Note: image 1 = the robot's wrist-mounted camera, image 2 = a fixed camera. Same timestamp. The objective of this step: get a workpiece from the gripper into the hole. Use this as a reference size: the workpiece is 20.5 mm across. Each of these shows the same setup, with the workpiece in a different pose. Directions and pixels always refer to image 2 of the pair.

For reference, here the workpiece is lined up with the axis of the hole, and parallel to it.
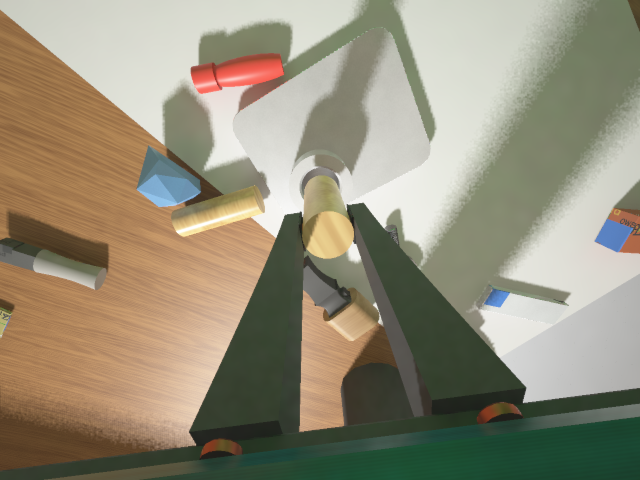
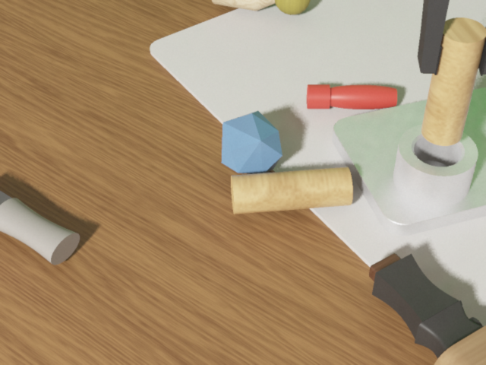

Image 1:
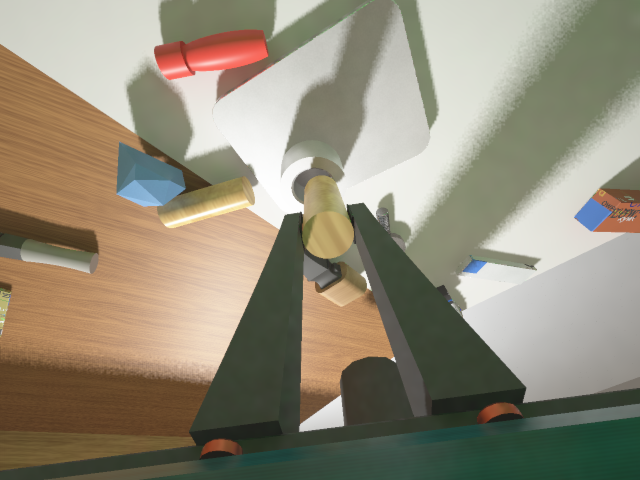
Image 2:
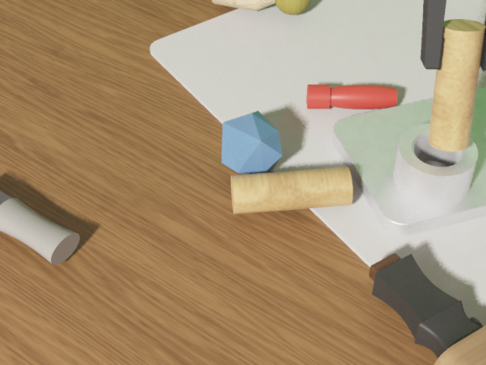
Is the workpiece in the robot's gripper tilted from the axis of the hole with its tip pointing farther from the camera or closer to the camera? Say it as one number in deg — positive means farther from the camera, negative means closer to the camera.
-16

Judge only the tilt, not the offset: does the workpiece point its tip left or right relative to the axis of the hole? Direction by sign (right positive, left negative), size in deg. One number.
5

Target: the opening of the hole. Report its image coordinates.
(438, 148)

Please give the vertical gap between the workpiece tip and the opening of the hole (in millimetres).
5.0

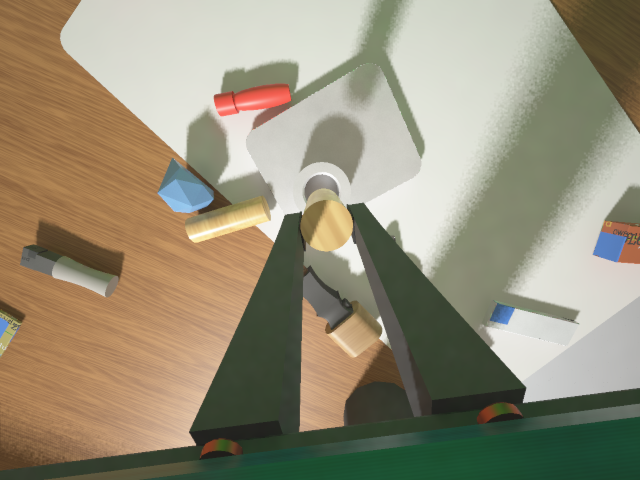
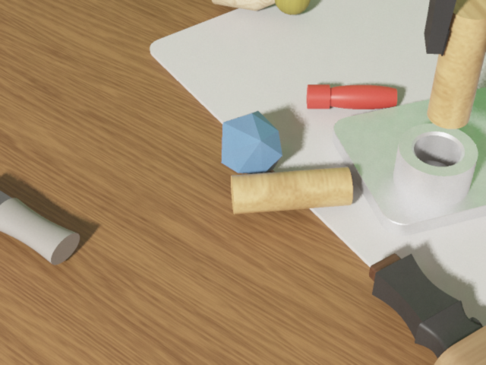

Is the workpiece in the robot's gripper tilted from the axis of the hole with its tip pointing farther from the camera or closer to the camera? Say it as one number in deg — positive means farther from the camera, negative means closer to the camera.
0

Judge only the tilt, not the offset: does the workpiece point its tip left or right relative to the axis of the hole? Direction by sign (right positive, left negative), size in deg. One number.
0

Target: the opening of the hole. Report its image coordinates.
(438, 148)

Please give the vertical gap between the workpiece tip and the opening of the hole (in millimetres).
27.6

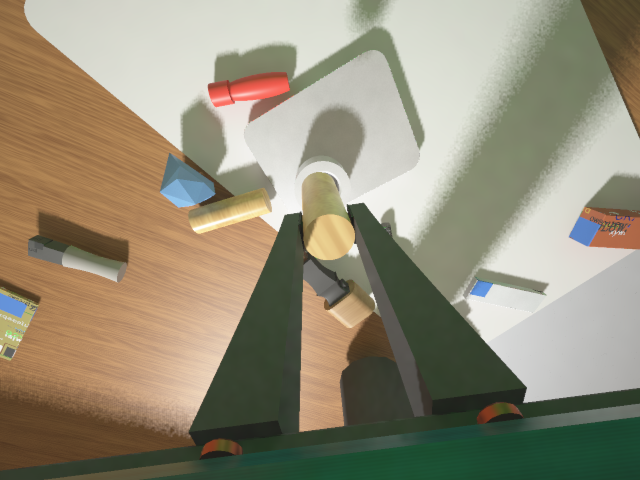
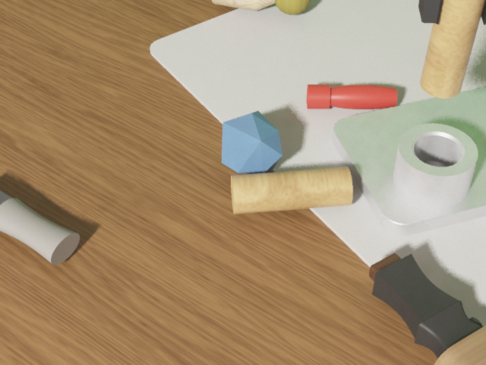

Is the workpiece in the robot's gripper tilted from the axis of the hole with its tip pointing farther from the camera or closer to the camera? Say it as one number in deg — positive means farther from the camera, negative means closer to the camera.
2

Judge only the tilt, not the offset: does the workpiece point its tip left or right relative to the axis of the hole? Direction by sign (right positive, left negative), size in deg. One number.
-2

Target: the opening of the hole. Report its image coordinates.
(438, 148)

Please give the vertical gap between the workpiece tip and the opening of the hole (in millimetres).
33.5

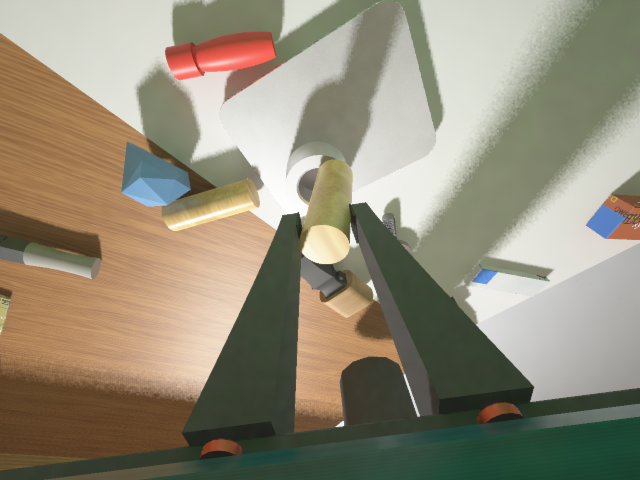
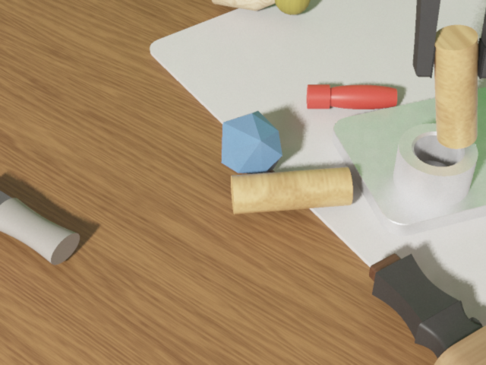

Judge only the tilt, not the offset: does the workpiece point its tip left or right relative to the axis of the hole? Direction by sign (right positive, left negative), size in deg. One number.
10

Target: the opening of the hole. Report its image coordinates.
(438, 148)

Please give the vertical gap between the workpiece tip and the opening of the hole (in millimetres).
3.0

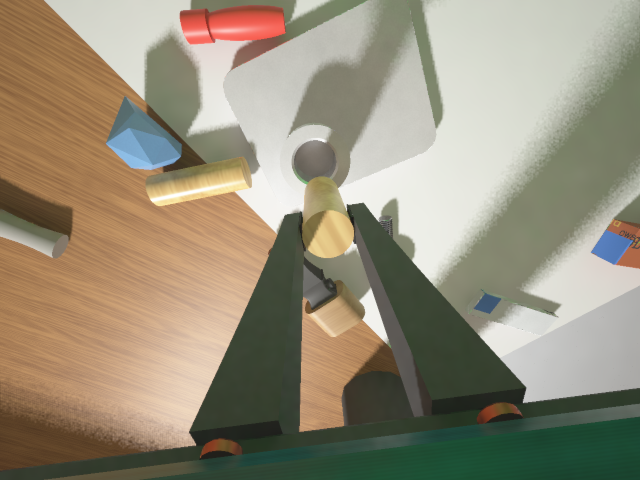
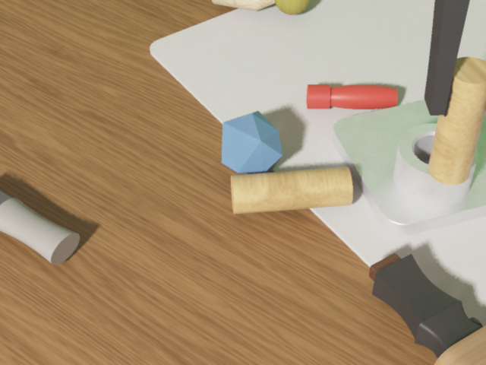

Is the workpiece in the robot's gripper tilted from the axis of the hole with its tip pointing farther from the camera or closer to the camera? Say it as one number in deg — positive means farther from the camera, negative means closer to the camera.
-1

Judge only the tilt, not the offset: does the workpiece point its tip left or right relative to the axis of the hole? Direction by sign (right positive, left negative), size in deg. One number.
0

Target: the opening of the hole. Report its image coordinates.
(438, 148)

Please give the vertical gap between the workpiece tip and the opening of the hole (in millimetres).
1.5
